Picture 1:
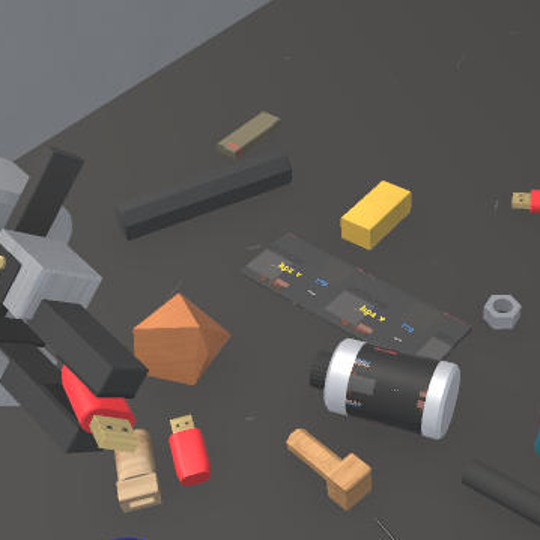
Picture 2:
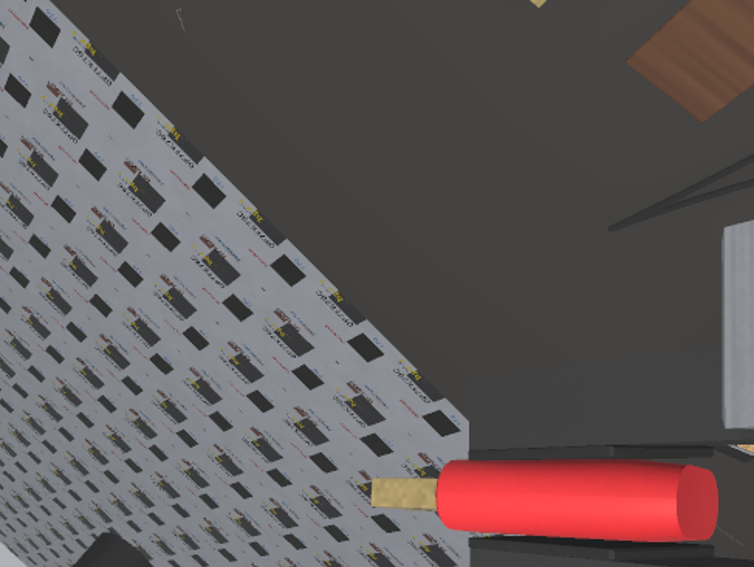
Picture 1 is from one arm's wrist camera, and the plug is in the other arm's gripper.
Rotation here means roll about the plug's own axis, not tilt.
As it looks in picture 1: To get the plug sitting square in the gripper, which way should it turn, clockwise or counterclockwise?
clockwise
